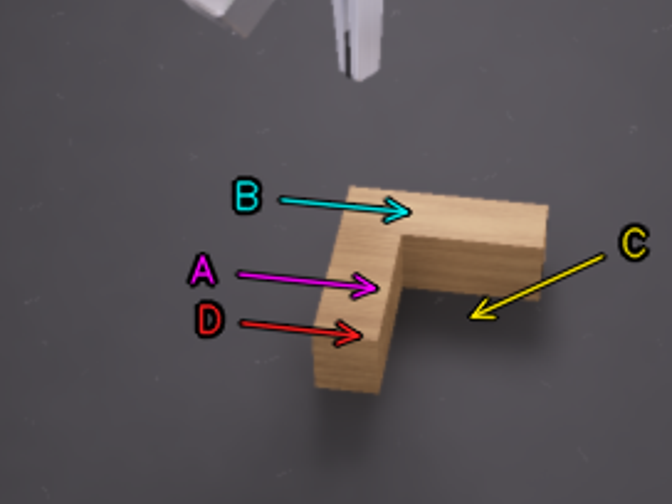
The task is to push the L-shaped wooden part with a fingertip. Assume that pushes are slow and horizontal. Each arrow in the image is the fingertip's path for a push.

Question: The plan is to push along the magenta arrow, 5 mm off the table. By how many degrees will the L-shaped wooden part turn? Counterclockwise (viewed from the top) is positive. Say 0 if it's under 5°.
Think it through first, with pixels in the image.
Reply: The push goes from [239, 274] to [374, 288].
In the image, it goes mostly right.
The center of mass is at [409, 270]. Projected to the push's height, it's at [409, 288].
The push's line passes through the center of mass.
Pushing right, through the center of mass, slides it with almost no turn.
Answer: 0
